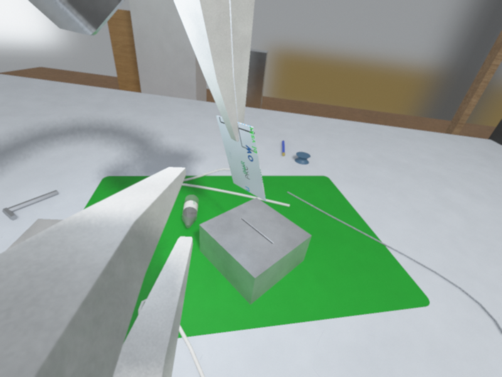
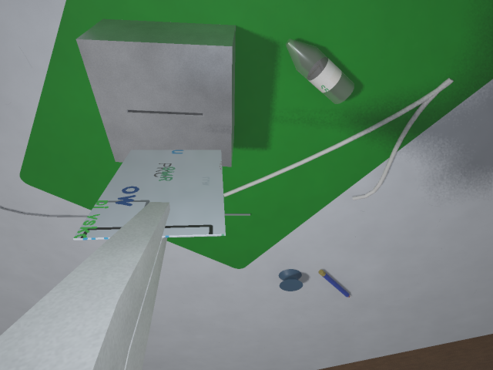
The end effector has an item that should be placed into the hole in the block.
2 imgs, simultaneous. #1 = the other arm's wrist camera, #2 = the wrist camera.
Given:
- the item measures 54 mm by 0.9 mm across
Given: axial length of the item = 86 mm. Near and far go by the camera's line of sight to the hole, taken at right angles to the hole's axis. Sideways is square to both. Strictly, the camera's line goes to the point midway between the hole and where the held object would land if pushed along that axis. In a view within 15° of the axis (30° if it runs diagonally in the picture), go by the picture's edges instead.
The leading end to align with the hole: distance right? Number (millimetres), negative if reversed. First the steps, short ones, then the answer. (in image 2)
Leading end at [176, 150], hole at [165, 113]
Gap along the axis ≈ 47.5 mm
Pushed straight in, it lands at [189, 111]
Its miss has a component of 21.8 px right
Scale that way ≈ 1.43 px/mm
Offset = 21.8 / 1.43 = 15.2 mm
So: -15.2
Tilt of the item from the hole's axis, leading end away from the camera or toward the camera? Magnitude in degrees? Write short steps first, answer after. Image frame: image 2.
Leading end at [176, 150]
50 mm back along its center line: [165, 189]
If it were straight, that would be at [157, 210]
The difference has a component of 19.5 px toward the camera
At about 1.42 px/mm, that's 19.5 / 1.42 = 13.7 mm
Its back end leans asin(13.7 / 50) = 16° that way, so its leading end points away from the camera
So: away, 16 degrees
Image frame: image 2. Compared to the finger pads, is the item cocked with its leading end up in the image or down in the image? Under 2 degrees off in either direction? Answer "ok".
ok
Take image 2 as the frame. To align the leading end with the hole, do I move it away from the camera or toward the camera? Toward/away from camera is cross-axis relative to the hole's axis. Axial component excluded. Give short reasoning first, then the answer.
Image 2: leading end at [176, 150], hole at [165, 113]
Image 1: leading end at [248, 191], hole at [256, 230]
Let g be the gap along the axis, d the offset away from image 2's camera, and s the offset to the right in image 2
s ≈ 15.2 mm
In image 2 it looks 17.5 mm out along the axis: 0.55 g + 0.84 d - 0.05 s = 17.5
In image 1 it looks -14.9 mm across the axis (right is positive): 0.9 d - 0.44 s = -14.9
Solving: g = 47.1 mm, d = -9.1 mm
So: away
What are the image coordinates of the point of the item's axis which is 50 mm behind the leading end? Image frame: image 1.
[240, 154]
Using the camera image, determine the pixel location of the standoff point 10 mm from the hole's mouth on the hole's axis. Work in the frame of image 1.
[257, 223]
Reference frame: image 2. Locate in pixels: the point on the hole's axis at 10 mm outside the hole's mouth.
[162, 120]
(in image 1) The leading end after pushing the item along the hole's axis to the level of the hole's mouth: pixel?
[245, 222]
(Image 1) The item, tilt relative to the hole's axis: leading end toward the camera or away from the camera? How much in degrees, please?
away, 7 degrees
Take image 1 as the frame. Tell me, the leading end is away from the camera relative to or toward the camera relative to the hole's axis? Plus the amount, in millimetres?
away, 10.1 mm
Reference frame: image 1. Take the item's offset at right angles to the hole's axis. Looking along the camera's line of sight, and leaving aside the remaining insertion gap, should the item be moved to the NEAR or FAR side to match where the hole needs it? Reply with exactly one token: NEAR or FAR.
NEAR
